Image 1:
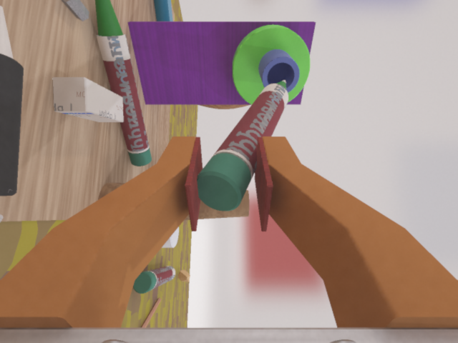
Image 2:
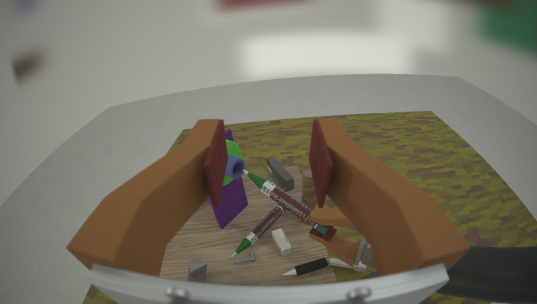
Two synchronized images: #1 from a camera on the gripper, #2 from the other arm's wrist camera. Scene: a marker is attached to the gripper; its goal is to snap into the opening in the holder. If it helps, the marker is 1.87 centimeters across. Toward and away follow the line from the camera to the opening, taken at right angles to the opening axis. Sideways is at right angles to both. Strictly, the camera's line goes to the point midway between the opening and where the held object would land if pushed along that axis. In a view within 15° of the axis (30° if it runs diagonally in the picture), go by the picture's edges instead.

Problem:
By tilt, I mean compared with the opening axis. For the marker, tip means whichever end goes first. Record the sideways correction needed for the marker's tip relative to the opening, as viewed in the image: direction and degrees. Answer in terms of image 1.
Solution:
Left, 16°
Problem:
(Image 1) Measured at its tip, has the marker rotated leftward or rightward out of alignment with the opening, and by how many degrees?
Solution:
Rightward, 16°
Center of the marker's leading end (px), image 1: [284, 81]
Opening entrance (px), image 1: [280, 77]
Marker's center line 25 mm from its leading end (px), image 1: [278, 91]
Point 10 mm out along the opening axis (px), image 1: [282, 80]
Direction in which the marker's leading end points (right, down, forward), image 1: [0.35, -0.57, 0.75]
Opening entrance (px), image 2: [238, 169]
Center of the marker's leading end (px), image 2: [243, 170]
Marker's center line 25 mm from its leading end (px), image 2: [256, 179]
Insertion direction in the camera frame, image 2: [-0.80, -0.24, 0.55]
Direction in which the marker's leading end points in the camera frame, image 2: [-0.79, -0.51, 0.33]
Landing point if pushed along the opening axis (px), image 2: [238, 168]
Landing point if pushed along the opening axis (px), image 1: [282, 77]
